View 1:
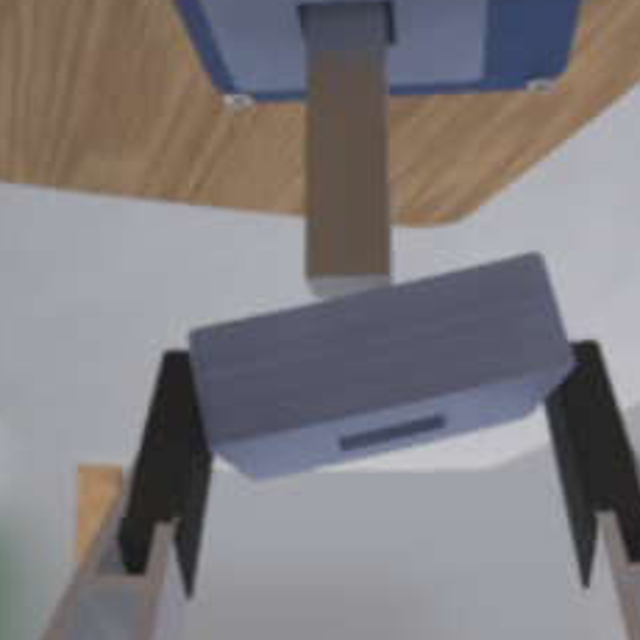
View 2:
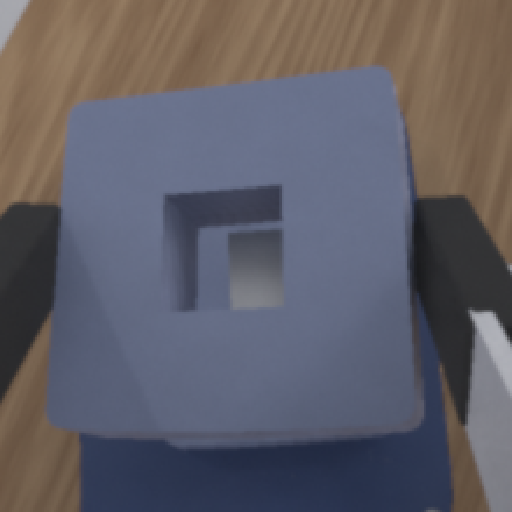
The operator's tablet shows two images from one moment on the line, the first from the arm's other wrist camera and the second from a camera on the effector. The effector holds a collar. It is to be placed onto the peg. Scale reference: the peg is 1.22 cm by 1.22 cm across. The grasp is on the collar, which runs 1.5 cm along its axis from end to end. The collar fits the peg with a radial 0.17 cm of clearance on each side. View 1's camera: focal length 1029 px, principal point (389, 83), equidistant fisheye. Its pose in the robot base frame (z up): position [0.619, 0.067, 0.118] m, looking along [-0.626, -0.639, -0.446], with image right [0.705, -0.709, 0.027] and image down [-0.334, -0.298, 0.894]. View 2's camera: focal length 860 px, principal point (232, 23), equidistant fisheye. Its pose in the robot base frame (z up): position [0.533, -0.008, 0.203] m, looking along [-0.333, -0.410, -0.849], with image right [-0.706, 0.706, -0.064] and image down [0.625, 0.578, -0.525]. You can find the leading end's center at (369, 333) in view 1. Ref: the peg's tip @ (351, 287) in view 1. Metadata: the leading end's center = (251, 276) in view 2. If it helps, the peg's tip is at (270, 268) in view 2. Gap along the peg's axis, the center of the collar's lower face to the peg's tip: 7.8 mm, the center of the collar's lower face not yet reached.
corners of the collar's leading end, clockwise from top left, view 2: (109, 143), (402, 110), (424, 429), (93, 437)
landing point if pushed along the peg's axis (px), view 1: (367, 281)
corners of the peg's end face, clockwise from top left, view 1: (304, 278), (390, 275), (394, 296), (315, 299)
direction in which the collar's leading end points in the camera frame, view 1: [-0.23, -0.86, 0.44]
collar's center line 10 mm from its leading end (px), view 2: (231, 258)
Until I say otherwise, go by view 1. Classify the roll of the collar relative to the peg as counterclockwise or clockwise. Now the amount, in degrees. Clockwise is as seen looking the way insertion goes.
clockwise, 3 deg
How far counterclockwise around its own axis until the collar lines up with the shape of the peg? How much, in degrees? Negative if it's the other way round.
3
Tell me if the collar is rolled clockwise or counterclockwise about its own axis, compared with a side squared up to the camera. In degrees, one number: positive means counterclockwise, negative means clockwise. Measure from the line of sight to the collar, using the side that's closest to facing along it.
-2
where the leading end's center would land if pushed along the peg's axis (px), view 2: (253, 289)
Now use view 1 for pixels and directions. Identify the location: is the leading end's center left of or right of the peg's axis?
right
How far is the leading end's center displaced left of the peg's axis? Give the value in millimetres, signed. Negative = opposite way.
-2
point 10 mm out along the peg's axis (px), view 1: (352, 353)
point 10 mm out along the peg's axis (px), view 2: (268, 249)
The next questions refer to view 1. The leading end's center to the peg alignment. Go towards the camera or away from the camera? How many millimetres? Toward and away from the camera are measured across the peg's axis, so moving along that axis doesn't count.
away, 3 mm
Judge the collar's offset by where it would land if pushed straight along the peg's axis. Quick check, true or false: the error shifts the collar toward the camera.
True
